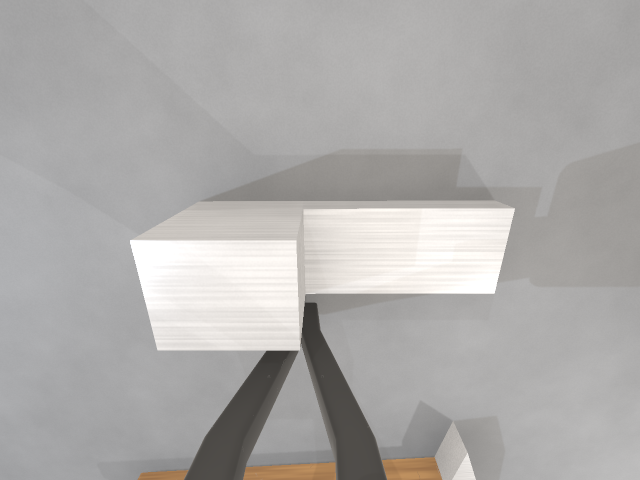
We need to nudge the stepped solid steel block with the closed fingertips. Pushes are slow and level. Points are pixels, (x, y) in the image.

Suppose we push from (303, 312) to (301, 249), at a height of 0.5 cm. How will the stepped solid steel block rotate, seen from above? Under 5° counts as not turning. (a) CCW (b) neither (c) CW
b
